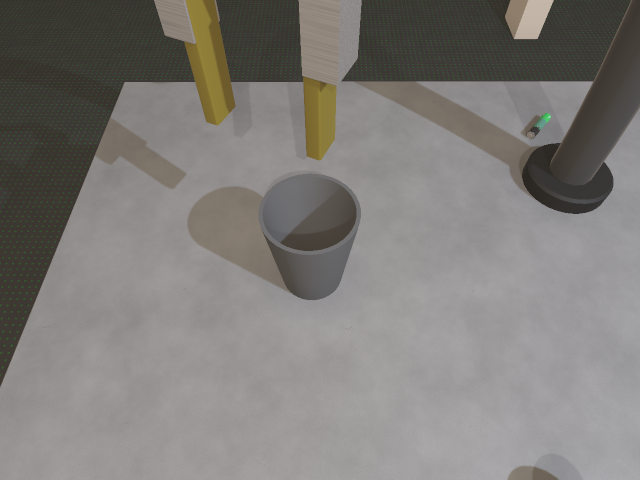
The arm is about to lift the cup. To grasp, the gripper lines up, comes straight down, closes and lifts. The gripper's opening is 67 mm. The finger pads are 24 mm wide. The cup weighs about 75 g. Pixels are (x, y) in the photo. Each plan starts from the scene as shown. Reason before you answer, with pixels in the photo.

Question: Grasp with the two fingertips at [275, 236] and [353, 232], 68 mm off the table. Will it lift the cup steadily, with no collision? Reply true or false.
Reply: Way in: a finger hits the cup at [260, 227].
Answer: false

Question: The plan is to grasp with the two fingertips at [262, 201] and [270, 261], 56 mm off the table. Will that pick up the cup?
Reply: Way in: a finger hits the cup at [270, 241].
Answer: No

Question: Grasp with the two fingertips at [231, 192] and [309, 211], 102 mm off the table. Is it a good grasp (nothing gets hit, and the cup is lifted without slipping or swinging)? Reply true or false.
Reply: Way in: clear.
Between the pads: nothing. They close 3 mm short of it.
Answer: false
